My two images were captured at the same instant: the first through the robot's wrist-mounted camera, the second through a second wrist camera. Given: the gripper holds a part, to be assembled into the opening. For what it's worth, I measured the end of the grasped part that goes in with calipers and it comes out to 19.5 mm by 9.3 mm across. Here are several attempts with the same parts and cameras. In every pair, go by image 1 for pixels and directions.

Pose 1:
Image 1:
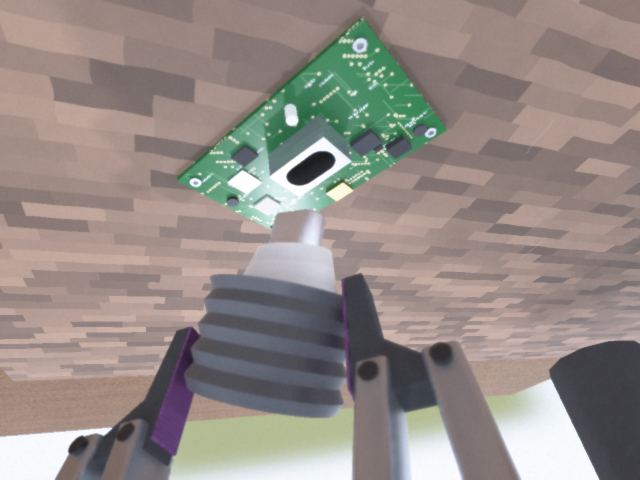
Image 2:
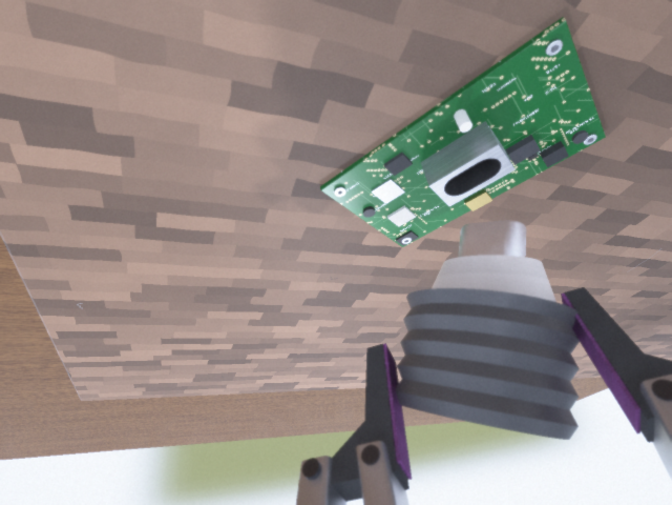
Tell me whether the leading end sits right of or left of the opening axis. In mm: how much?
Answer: Left, 6.1 mm
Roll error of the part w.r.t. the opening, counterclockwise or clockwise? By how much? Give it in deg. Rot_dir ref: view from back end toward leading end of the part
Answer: 0.0 degrees
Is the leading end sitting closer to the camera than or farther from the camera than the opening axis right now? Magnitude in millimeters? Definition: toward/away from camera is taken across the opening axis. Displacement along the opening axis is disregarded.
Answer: Closer, 11.5 mm

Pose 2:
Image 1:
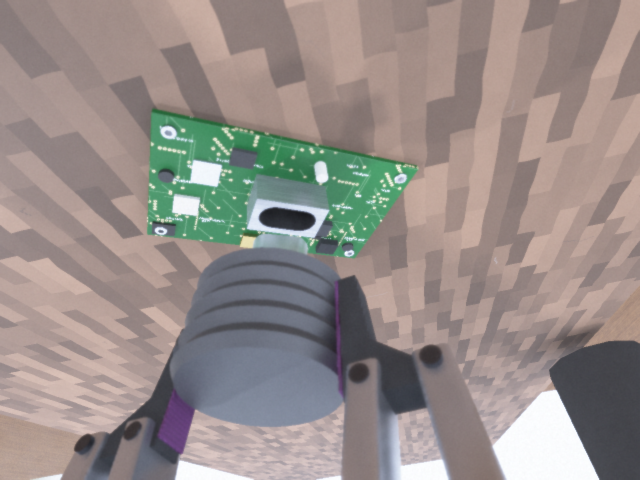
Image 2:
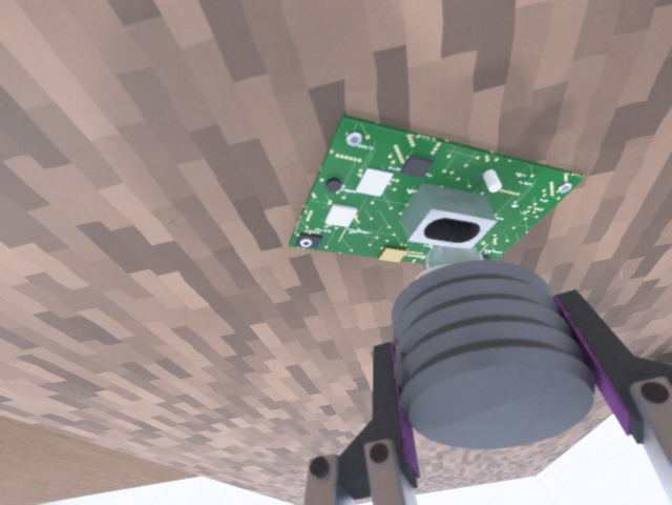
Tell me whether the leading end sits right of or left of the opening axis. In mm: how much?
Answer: Left, 3.1 mm
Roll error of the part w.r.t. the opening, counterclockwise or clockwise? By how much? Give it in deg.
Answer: Counterclockwise, 13.5 degrees
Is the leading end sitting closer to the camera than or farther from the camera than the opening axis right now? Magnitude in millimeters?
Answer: Closer, 0.7 mm
